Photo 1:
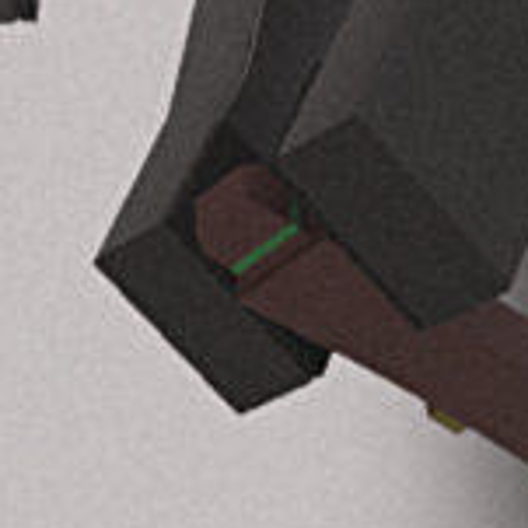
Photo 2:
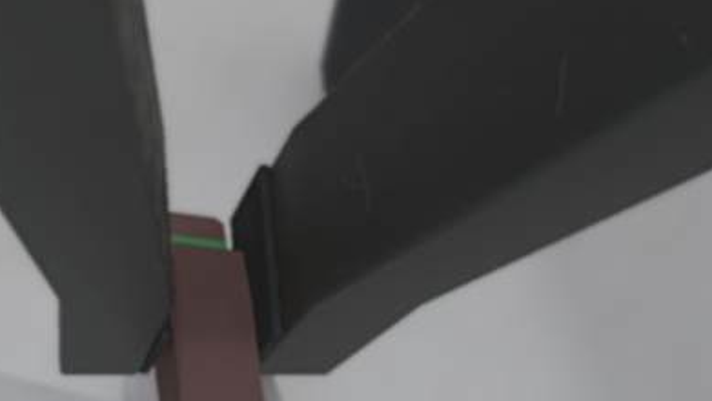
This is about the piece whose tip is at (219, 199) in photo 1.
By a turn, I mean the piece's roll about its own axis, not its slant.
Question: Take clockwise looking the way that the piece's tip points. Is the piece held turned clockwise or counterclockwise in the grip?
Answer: Clockwise
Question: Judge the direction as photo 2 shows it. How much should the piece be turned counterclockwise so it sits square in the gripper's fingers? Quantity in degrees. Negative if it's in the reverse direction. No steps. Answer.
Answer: 9
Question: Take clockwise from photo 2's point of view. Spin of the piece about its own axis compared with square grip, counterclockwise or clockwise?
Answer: Clockwise
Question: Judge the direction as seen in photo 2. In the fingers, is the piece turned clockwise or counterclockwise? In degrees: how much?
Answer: Clockwise, 9°
